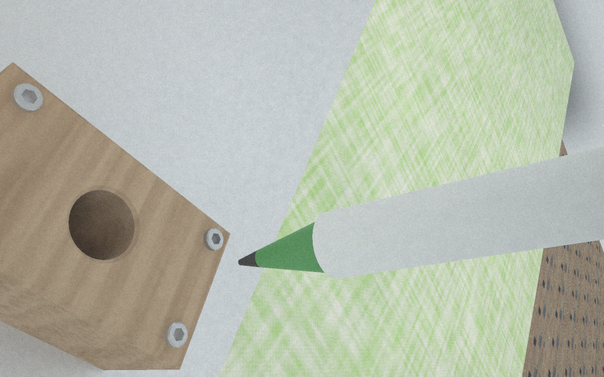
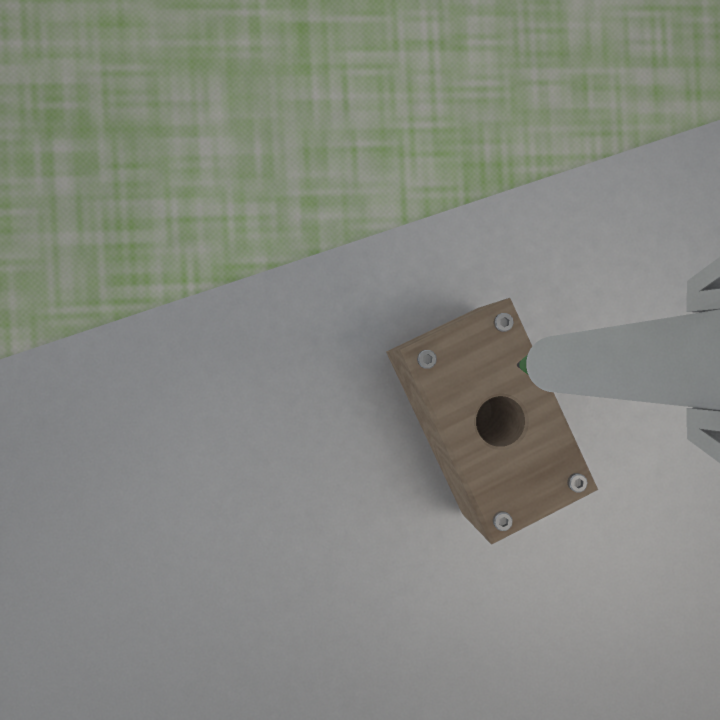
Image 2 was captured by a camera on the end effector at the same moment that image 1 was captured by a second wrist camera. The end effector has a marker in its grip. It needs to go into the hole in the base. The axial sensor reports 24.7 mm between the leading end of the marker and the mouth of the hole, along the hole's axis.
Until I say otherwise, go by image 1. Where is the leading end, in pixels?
(240, 262)

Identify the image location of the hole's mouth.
(105, 223)

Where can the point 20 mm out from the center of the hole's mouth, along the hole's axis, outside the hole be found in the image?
(165, 204)

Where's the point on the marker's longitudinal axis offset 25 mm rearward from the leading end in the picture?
(352, 241)

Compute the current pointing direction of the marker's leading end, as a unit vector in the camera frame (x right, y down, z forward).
[-0.80, 0.22, 0.56]

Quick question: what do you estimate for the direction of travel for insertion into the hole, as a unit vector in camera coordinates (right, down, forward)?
[-0.77, 0.22, 0.60]

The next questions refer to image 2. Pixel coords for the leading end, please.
(518, 365)

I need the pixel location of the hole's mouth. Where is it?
(501, 421)

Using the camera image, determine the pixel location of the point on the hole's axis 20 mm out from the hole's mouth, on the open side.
(529, 430)

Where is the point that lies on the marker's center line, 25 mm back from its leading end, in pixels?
(562, 363)

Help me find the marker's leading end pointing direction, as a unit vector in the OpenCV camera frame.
[-0.04, 0.02, 1.00]

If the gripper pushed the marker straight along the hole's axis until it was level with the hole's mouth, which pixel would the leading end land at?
(486, 364)

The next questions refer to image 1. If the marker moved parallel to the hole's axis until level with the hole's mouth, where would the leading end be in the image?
(161, 276)

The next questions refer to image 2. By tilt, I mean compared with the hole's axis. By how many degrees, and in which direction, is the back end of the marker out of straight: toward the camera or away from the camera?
3°, toward the camera

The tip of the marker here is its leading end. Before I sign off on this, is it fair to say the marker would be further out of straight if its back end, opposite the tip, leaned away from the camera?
No

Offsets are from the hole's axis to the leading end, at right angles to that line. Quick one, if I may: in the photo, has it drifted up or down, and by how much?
Up, 15 mm

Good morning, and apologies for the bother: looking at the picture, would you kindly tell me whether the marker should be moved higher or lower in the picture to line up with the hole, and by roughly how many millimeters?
Lower, by 15 mm

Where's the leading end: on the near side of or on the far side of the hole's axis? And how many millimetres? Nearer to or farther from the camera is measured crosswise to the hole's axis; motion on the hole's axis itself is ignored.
7 mm to the near side
